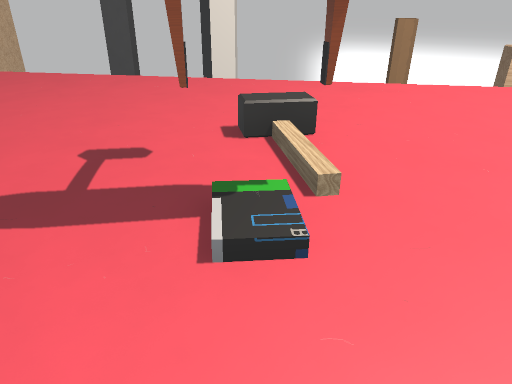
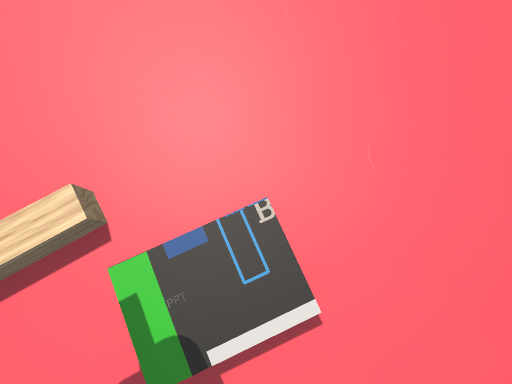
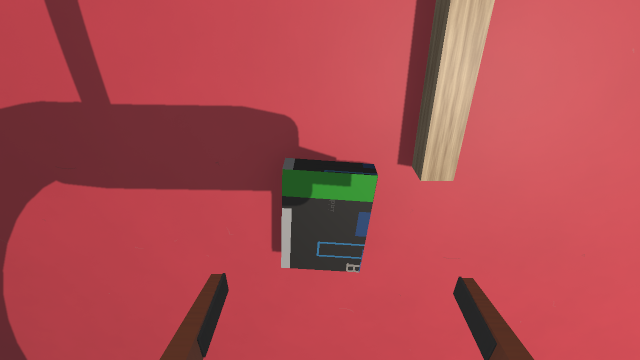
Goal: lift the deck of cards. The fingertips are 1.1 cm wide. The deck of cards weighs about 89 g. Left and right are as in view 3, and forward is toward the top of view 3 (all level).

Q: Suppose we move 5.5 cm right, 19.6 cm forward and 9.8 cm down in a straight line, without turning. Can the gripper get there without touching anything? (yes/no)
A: no
